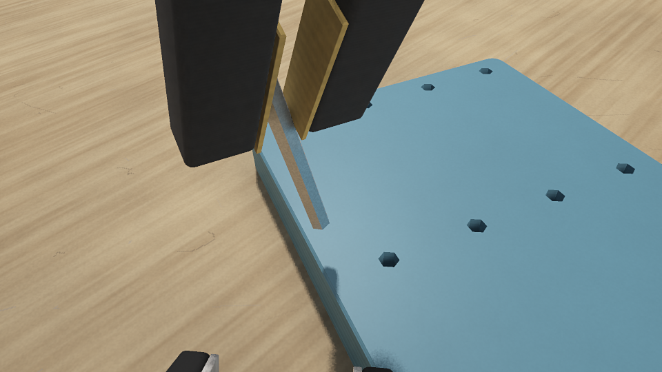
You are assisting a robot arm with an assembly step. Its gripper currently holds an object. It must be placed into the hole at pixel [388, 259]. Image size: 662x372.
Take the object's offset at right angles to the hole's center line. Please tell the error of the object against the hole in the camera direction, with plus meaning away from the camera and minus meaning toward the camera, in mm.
+3.3 mm

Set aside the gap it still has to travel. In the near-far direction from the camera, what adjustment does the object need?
Move it nearer the camera.

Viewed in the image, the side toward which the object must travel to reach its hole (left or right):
Right

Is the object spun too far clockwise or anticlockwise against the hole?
clockwise

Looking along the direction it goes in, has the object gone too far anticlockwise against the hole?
No

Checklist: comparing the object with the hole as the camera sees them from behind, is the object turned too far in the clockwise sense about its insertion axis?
Yes

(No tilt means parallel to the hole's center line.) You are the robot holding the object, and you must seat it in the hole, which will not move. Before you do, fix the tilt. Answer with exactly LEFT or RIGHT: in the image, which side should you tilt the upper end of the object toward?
RIGHT

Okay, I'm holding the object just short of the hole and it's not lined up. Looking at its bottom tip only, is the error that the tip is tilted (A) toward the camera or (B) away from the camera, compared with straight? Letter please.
B

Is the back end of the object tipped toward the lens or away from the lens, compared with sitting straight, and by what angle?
Toward the lens, 10.4°
